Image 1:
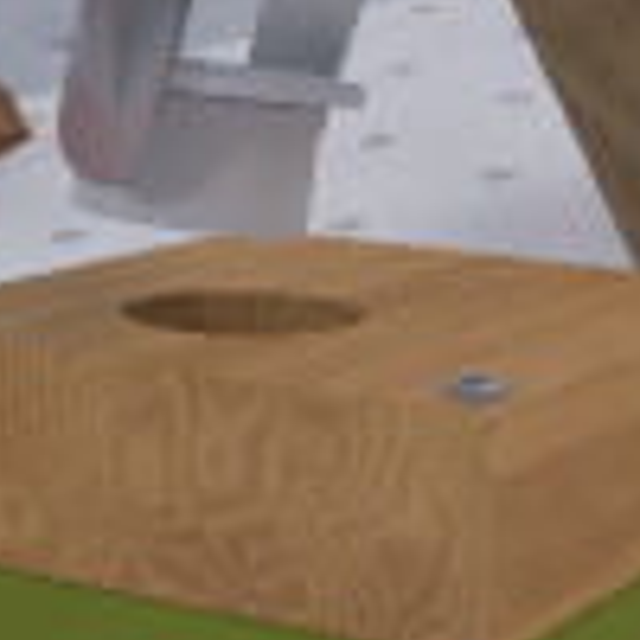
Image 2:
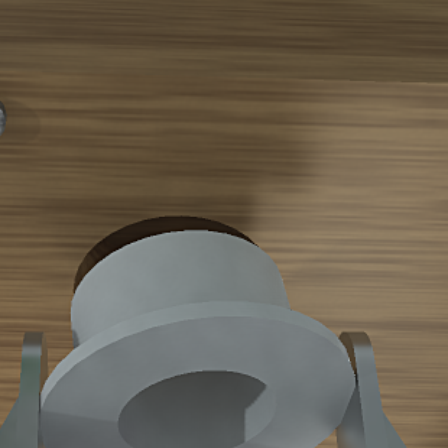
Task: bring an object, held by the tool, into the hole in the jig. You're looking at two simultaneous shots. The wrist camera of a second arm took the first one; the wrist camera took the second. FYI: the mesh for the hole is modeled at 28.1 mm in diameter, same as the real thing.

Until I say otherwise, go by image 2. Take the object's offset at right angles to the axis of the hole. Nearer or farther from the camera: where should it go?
farther
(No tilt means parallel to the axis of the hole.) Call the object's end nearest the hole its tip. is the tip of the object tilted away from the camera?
no
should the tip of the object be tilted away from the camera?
yes
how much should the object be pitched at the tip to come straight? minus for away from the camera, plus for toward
-5°
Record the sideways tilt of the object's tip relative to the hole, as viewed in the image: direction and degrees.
Left, 5°
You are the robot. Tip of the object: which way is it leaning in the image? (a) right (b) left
b
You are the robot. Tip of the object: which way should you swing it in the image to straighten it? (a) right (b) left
a
